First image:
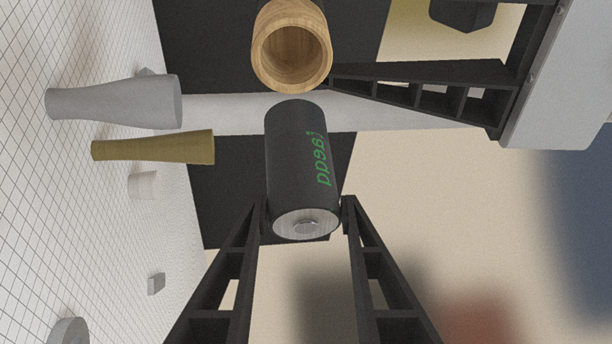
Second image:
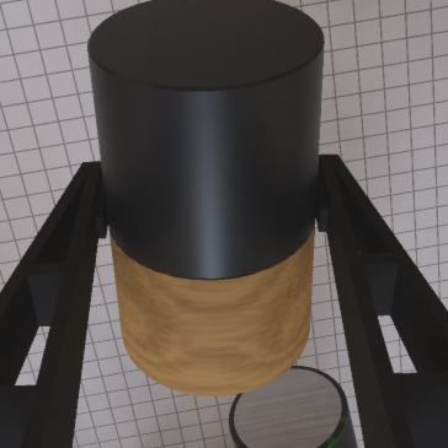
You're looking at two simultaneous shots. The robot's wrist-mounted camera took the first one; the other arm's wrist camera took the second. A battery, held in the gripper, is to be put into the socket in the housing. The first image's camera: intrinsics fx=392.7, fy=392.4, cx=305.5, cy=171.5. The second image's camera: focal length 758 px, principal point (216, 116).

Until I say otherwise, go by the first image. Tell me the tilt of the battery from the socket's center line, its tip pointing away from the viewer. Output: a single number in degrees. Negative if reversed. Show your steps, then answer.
If it were straight, the battery would be seen about 35° from end-on
It's seen about 48° from end-on
Its back end leans 48 - 35 = 13° away from the viewer, so its tip points toward the viewer
Answer: -13

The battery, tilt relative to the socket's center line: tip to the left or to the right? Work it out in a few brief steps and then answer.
Tip at (294, 120)
50 mm back along its center line: (305, 225)
If it were straight, that would be at (297, 208)
The difference has a component of 7.8 px to the right
At about 2.92 px/mm, that's 7.8 / 2.92 = 2.7 mm
Its back end leans asin(2.7 / 50) = 3° that way, so its tip points to the left
Answer: left

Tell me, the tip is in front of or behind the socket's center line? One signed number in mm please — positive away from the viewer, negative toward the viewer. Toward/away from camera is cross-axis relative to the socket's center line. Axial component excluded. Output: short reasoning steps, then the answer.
The first image: tip at (294, 120), socket at (291, 58)
The second image: tip at (287, 410), socket at (215, 321)
Let g be the gap along the axis, d the offset away from the first image's camera, and s the offset to the right in the first image
s ≈ 0.1 mm
In the first image it looks 25.1 mm out along the axis: 0.45 g + 0.89 d = 25.1
In the second image it looks 19.1 mm out along the axis: 0.71 g + 0.01 d + 0.71 s = 19.1
Solving: g = 26.6 mm, d = 14.8 mm
Answer: 14.8
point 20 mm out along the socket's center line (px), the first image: (292, 81)
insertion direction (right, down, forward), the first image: [-0.04, -0.68, 0.73]
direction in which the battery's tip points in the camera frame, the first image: [-0.10, -0.82, 0.57]
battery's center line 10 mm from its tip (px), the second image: (295, 442)
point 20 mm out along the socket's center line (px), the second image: (218, 390)
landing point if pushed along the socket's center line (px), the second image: (290, 319)
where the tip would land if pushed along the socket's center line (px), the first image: (293, 87)
